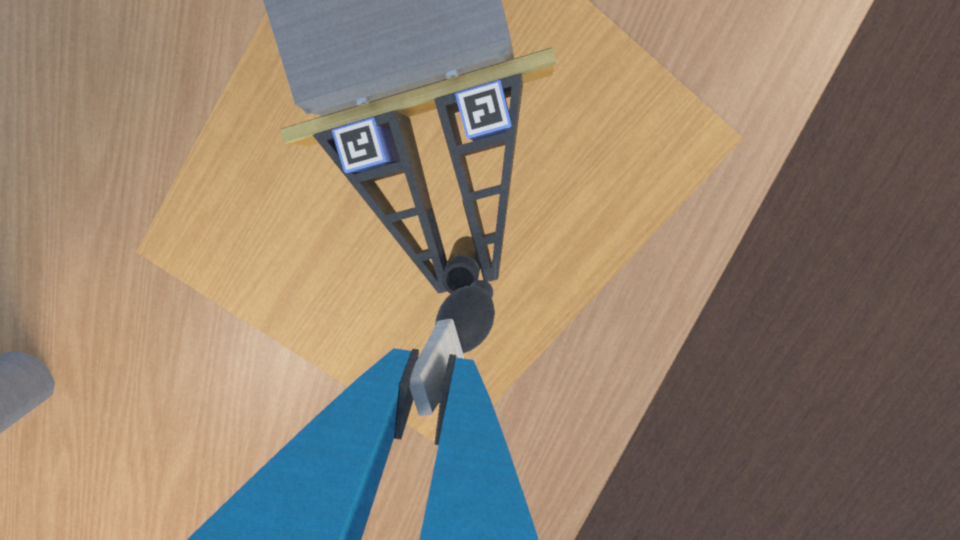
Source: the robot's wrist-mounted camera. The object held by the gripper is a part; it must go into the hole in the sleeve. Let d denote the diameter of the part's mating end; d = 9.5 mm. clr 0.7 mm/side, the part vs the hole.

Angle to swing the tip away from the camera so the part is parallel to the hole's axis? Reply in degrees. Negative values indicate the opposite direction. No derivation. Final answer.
-1
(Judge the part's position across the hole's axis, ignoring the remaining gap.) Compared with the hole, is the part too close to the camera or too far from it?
Too far
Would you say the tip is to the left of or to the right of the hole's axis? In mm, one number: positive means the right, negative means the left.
+8.9
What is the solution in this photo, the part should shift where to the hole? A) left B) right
A
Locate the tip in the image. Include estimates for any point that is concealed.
[481, 291]
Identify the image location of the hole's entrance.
[460, 280]
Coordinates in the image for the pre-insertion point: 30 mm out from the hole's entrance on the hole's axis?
[451, 312]
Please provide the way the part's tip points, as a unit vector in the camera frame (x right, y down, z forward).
[0.20, -0.29, 0.94]
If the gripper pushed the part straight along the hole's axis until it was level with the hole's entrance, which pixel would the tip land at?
[481, 290]
